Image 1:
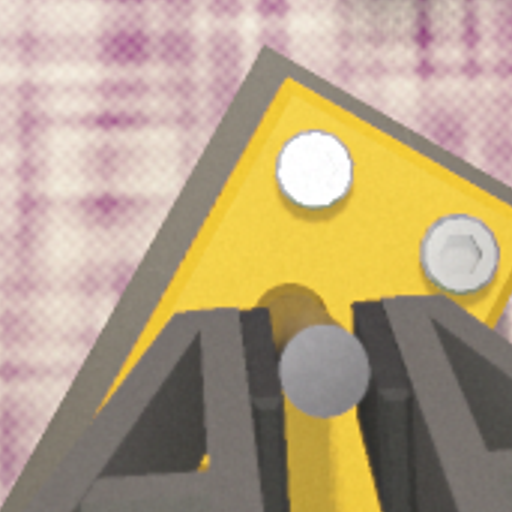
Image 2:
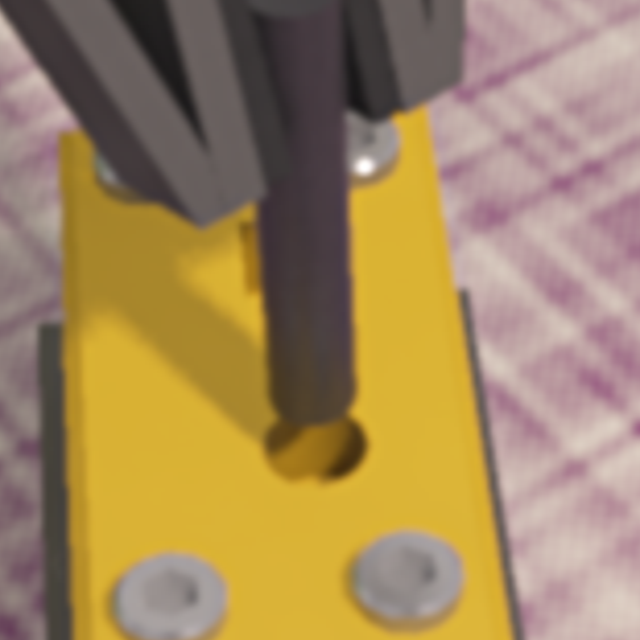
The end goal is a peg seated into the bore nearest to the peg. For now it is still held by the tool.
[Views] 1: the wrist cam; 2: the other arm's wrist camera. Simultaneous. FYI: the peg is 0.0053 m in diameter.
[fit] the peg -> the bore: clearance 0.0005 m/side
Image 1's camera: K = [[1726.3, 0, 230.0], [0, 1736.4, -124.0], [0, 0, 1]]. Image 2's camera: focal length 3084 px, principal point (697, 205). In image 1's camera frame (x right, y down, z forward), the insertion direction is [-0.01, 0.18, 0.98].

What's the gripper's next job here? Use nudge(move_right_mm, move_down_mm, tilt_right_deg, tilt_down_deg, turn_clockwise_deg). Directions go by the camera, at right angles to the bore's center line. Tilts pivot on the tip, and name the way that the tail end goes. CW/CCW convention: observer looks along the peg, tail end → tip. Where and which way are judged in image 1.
nudge(0.0, 0.0, 0, 0, 0)
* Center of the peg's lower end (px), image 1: (293, 328)
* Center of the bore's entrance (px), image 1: (290, 324)
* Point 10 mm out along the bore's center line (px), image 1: (297, 334)
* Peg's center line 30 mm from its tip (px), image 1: (322, 368)
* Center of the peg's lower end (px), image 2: (313, 392)
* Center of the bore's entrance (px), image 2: (315, 445)
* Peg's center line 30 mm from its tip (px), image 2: (291, 8)
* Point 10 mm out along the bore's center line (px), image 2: (310, 332)
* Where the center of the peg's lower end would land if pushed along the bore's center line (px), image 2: (315, 446)
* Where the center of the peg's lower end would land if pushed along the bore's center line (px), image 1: (290, 323)

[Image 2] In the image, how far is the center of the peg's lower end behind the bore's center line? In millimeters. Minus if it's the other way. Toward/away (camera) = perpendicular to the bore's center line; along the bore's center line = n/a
0.0
